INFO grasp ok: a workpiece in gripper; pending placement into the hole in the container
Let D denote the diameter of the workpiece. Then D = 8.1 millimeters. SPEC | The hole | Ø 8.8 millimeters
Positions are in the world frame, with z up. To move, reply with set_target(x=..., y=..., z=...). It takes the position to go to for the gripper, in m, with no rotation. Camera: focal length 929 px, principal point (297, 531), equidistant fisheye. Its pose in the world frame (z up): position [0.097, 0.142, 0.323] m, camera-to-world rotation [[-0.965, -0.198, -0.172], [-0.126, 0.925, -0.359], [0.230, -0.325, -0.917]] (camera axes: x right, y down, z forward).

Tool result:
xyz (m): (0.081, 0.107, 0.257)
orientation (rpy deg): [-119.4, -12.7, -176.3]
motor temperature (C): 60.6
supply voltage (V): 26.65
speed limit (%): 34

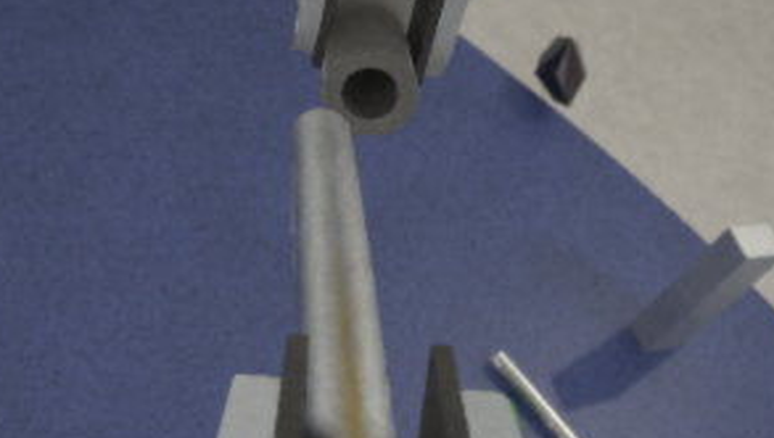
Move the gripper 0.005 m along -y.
set_target(x=0.081, y=0.102, z=0.257)
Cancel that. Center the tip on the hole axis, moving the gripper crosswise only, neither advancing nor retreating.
set_target(x=0.074, y=0.107, z=0.258)
